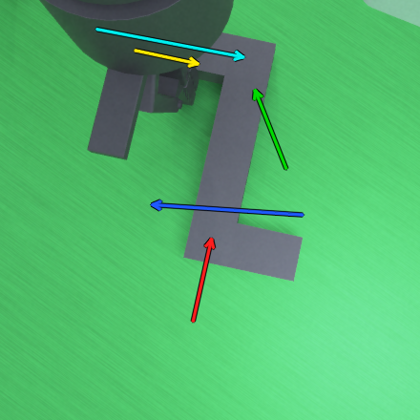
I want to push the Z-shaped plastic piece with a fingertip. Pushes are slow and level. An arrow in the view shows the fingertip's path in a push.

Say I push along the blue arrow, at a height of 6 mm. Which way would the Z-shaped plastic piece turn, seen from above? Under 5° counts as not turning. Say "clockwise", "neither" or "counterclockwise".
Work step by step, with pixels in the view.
The push goes from [302, 214] to [152, 204].
In the view, it goes mostly left.
The center of mass is at [231, 151].
The push's line passes below the center of mass.
Pushing left, below the center of mass, turns it clockwise.
Answer: clockwise
